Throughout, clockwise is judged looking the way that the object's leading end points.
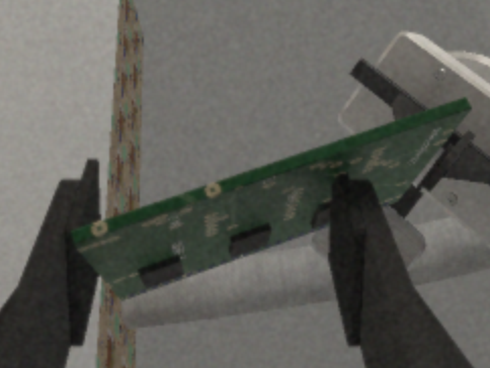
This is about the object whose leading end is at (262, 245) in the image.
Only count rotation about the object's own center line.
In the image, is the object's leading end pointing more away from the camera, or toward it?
Away
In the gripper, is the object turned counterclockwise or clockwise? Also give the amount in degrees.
18° counterclockwise
